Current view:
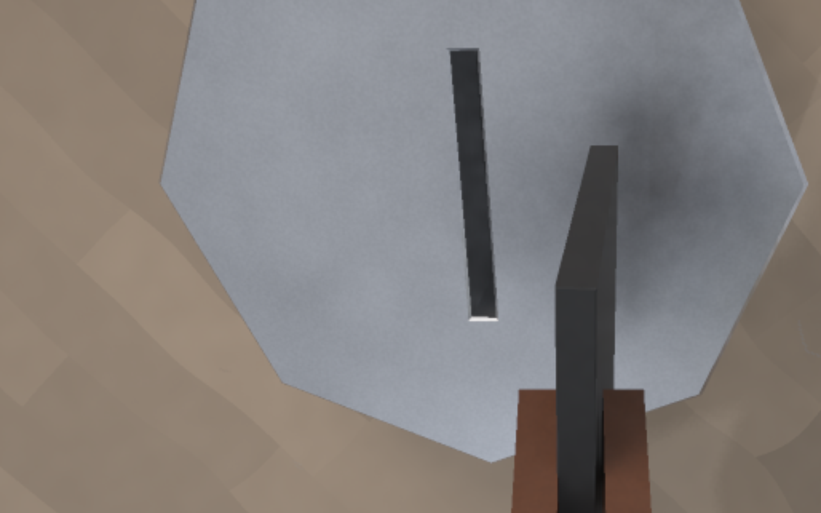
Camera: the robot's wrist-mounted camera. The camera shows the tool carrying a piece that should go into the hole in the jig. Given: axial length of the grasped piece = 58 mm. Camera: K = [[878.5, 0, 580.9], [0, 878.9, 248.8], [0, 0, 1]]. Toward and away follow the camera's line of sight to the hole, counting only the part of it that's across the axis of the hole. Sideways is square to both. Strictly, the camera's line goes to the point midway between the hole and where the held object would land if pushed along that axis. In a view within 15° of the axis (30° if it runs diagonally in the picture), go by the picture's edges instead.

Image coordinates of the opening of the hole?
(473, 192)
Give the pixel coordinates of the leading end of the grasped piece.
(602, 295)
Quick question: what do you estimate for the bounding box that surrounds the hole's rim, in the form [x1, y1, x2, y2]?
[448, 50, 495, 318]
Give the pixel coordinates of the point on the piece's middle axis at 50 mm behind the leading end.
(581, 456)
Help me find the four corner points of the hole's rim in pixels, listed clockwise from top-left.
(448, 51), (476, 50), (495, 318), (471, 318)
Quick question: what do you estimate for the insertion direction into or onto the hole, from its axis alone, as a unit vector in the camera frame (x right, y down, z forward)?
[0.11, -0.36, 0.93]
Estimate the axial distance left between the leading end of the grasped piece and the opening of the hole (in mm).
24.2 mm
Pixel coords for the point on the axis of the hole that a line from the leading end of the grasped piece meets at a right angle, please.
(445, 231)
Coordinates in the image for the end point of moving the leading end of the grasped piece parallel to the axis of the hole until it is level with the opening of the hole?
(612, 248)
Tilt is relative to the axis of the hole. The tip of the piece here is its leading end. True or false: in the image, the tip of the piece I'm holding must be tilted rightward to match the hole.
True
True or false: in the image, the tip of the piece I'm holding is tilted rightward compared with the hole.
False
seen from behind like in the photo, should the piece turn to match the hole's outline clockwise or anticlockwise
anticlockwise
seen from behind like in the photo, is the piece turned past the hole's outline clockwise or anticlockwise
clockwise
